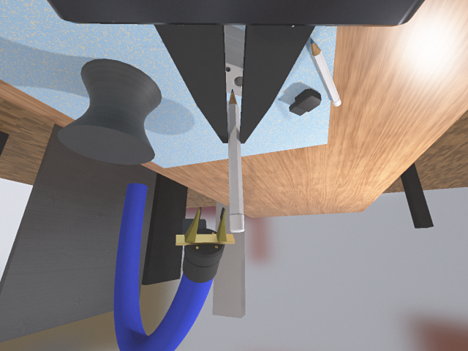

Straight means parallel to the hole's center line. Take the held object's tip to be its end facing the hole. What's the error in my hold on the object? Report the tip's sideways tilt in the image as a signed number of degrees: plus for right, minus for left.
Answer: -2.1°
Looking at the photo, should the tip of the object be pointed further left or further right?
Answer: It should be pointed further right.
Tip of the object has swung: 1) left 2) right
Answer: 1
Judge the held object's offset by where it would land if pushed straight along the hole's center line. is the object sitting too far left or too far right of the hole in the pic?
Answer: too far left
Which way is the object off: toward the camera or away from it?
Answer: Toward the camera, 15.3 mm.
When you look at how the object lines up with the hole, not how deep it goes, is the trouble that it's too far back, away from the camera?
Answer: No
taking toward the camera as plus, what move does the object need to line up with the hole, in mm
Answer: -15.3 mm
